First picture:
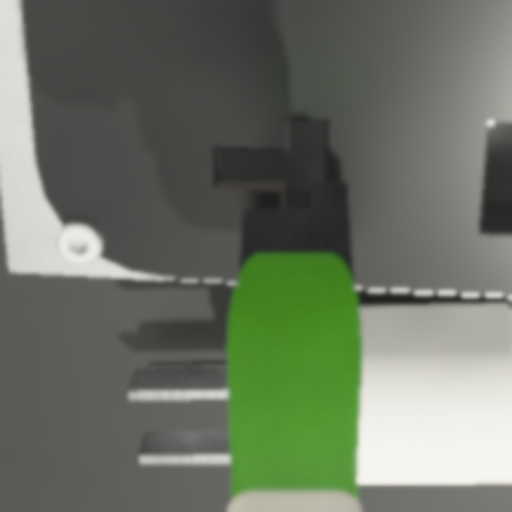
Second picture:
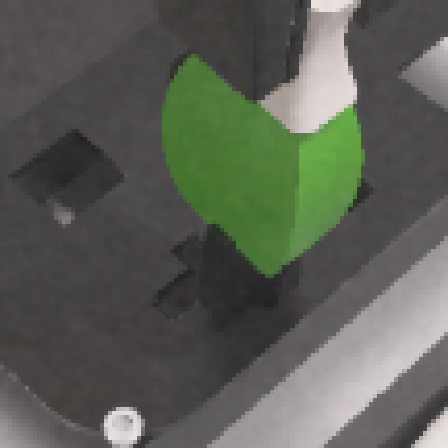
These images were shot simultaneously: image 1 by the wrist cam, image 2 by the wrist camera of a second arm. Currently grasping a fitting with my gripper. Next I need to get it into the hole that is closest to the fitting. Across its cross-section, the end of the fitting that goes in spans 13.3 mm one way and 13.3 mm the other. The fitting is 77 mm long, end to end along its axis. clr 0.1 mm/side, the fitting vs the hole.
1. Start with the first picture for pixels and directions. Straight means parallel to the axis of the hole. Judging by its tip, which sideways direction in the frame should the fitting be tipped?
Right
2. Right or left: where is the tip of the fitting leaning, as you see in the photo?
left
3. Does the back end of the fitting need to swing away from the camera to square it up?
No
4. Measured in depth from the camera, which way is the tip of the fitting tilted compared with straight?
Toward the camera
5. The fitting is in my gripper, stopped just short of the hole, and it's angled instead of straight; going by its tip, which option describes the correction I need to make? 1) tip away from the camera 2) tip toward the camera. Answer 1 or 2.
1
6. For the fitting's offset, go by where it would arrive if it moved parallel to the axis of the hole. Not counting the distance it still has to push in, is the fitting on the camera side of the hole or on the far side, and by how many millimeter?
On the far side, 5.8 mm.
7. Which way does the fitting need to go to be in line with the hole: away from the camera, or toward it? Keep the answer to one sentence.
It needs to go toward the camera.
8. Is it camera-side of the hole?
No.
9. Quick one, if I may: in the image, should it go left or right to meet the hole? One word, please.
left
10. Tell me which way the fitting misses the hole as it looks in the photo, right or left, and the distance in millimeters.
Right, 4.3 millimeters
